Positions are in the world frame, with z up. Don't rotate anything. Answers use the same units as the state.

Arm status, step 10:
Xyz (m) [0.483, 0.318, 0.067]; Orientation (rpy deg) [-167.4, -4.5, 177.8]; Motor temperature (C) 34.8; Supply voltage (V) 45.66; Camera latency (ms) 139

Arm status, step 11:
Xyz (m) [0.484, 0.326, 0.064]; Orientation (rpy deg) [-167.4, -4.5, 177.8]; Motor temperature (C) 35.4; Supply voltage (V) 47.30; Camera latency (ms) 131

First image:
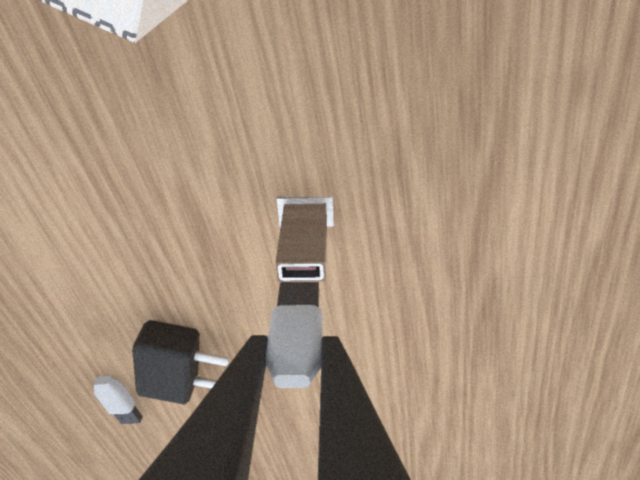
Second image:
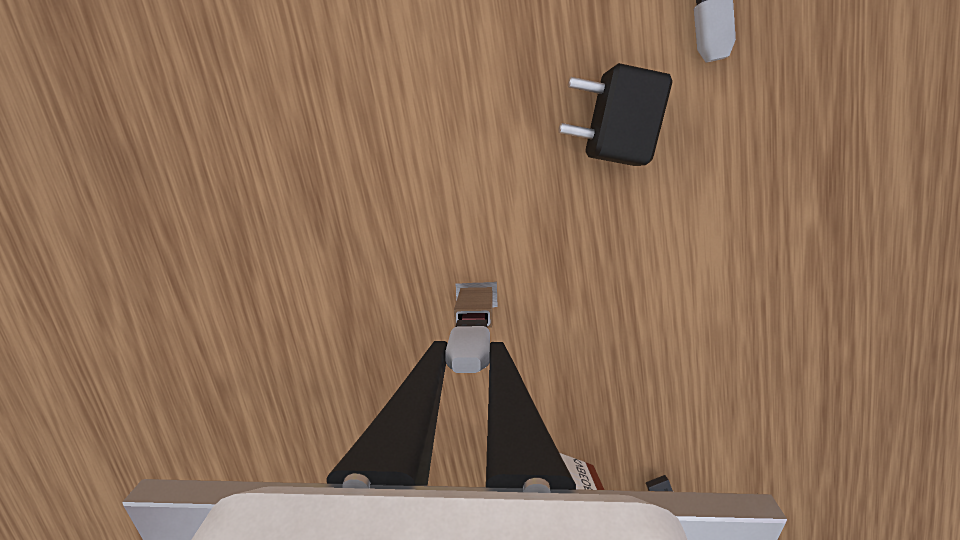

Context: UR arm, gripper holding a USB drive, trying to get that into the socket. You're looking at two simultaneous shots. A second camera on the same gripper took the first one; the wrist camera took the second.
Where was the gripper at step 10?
[0.483, 0.318, 0.067]
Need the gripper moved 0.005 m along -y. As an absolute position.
[0.484, 0.321, 0.064]
